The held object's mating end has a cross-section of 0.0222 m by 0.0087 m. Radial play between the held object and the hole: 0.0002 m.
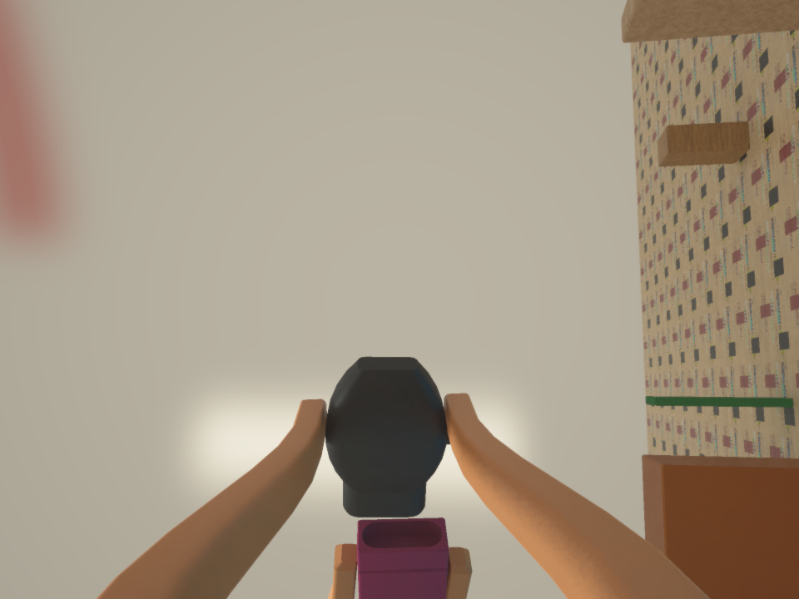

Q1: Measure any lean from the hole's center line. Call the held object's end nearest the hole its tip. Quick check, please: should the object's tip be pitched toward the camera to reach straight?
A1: No

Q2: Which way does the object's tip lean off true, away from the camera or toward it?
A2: Toward

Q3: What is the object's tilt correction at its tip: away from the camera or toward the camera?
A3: The tip needs 9° away from the camera.

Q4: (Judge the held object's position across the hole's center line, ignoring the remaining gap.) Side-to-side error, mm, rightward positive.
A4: -4.9 mm

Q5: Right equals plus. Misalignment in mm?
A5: -4.9 mm

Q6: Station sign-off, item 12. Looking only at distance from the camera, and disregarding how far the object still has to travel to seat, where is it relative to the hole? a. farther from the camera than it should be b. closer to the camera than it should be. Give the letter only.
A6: b

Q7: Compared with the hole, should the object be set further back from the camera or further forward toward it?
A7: Further back
